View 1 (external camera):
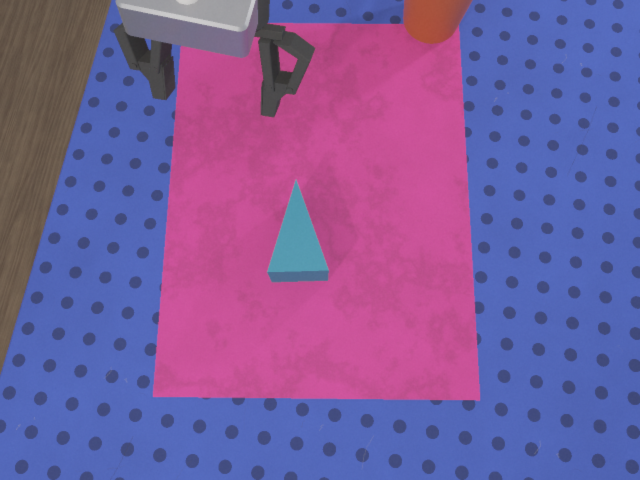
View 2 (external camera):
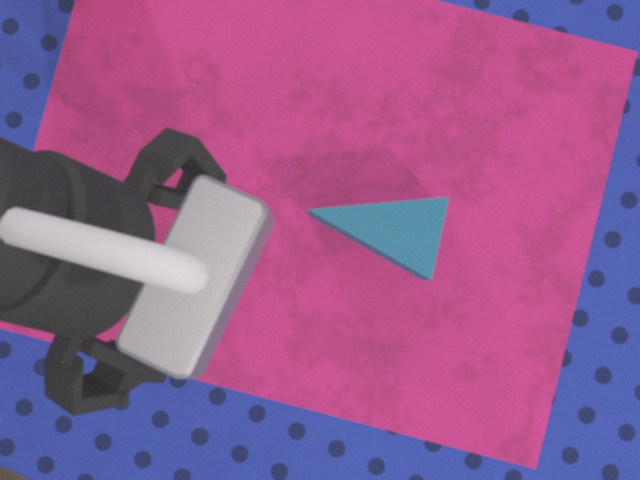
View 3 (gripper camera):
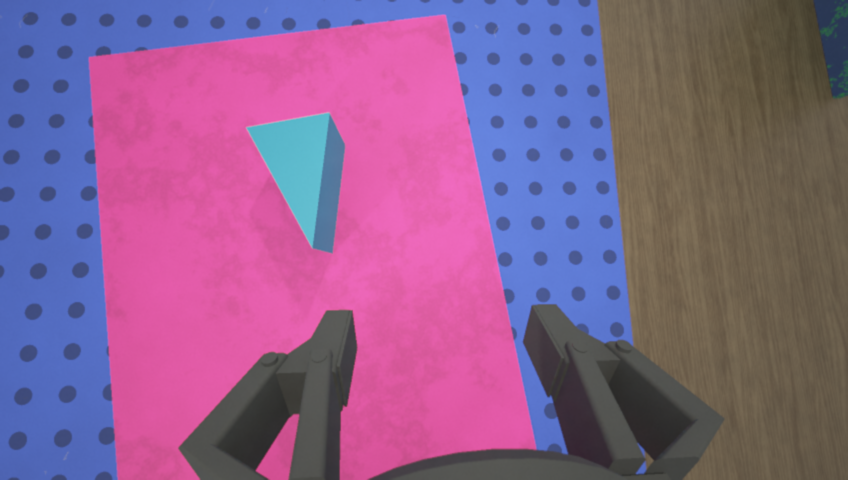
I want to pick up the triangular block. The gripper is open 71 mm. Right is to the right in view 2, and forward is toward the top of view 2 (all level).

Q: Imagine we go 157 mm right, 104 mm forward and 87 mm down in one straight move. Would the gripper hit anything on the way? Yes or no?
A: Yes
